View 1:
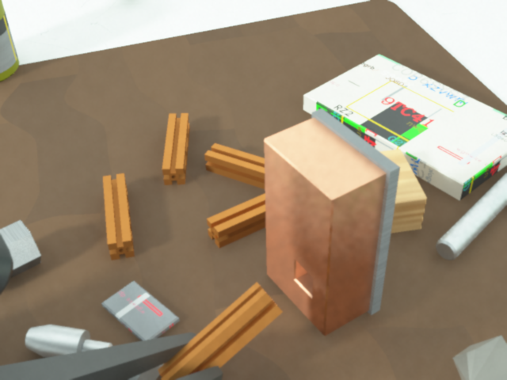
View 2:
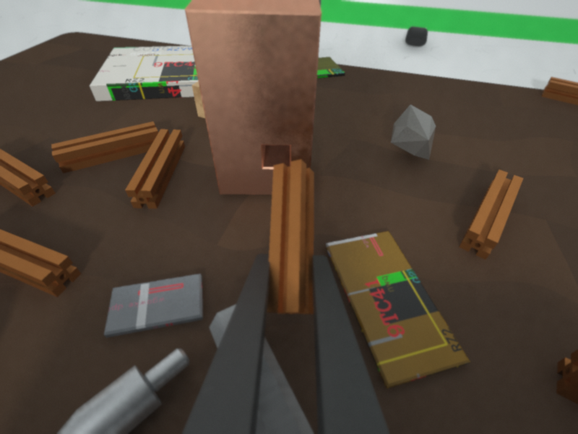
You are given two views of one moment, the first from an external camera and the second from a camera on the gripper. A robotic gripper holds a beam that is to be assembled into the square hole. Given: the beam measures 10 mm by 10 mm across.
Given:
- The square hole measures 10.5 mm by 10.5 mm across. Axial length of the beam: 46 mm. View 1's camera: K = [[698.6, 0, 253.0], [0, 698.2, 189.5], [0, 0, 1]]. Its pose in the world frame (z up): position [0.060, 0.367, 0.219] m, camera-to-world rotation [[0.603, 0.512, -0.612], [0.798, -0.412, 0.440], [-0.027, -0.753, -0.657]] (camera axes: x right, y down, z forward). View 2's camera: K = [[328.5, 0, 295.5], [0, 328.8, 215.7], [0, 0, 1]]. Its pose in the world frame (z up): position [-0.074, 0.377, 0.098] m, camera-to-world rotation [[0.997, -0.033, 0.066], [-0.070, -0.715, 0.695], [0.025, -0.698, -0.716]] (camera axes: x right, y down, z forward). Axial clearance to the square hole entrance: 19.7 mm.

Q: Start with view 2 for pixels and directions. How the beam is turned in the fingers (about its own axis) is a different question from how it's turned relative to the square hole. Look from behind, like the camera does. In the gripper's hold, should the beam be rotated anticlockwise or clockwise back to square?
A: It should be rotated clockwise by 27 degrees.
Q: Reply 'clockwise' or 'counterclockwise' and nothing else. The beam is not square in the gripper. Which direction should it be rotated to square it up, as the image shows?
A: clockwise
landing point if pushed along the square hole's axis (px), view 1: [314, 272]
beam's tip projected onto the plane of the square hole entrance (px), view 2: [293, 136]
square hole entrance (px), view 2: [276, 157]
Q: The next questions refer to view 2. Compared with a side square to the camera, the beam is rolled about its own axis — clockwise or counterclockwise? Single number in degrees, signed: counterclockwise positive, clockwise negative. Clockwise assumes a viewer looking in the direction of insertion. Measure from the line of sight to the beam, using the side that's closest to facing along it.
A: 27
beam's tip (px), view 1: [269, 296]
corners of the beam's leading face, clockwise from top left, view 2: [273, 165], [301, 159], [314, 172], [287, 177]
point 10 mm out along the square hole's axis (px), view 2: [275, 173]
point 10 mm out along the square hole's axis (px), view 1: [281, 290]
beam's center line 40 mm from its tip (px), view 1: [182, 374]
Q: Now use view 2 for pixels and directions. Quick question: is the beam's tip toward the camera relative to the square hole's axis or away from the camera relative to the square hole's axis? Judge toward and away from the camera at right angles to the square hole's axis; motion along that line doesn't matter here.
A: toward
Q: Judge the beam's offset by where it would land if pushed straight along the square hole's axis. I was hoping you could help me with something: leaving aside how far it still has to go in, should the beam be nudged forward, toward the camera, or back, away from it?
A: back
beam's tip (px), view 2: [294, 169]
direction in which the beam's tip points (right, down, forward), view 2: [0.02, -0.95, 0.33]
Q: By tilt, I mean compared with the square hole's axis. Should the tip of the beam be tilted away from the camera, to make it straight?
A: Yes
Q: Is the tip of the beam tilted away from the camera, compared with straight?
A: No
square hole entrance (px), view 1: [303, 278]
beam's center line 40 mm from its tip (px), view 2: [290, 292]
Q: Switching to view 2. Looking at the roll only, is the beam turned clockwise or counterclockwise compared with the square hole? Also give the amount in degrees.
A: counterclockwise, 27 degrees
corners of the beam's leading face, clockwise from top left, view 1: [256, 281], [273, 300], [282, 311], [265, 292]
